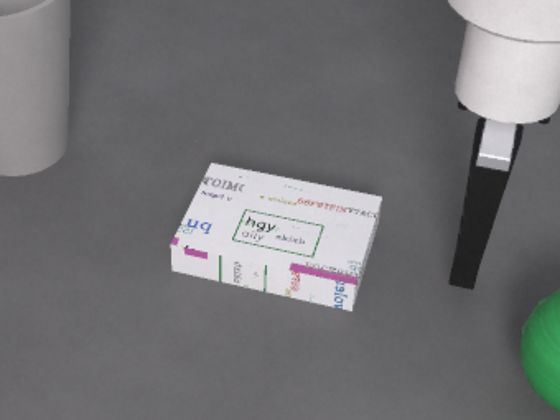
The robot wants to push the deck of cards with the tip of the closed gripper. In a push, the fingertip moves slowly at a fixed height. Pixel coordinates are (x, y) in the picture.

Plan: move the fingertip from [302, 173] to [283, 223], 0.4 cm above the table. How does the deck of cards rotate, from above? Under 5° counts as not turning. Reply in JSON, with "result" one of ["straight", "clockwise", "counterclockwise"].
{"result": "straight"}
